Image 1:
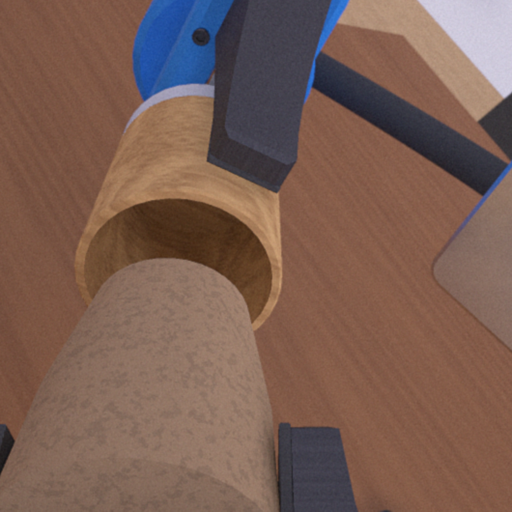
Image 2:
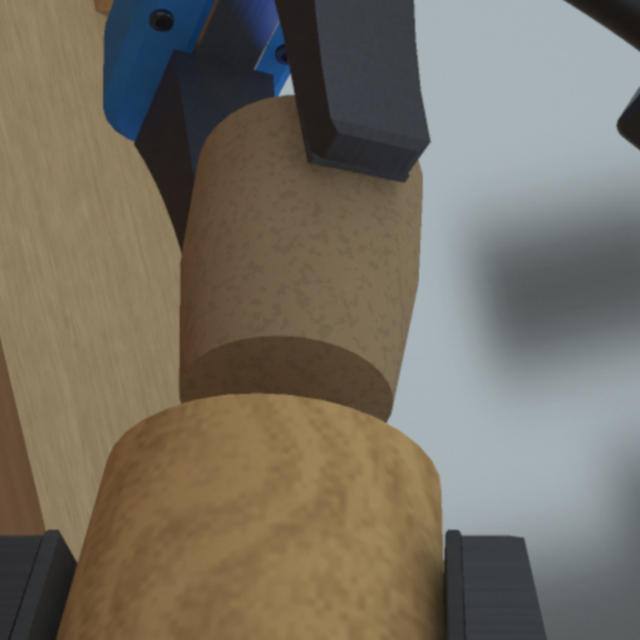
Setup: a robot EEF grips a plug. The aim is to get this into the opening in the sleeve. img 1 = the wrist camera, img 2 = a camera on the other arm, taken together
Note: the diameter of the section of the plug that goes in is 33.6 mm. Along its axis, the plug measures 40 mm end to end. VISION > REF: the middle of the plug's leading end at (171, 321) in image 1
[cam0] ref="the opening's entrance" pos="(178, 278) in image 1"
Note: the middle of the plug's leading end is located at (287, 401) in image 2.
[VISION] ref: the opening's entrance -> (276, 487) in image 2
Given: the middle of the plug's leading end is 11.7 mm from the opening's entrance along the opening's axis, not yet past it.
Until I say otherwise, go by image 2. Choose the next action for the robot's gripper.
It's lined up and straight, so guide it straight in.

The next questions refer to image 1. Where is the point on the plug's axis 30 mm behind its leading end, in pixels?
(144, 480)

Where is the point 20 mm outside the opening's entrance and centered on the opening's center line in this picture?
(165, 357)

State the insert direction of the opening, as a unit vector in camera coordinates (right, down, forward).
[0.00, -0.48, 0.88]

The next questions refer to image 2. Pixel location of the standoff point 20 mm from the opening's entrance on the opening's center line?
(293, 348)

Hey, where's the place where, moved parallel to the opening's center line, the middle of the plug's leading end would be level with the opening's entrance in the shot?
(276, 487)

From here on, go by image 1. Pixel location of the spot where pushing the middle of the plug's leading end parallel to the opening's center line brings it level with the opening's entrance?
(178, 278)

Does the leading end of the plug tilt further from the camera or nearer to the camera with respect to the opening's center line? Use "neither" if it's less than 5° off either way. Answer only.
neither
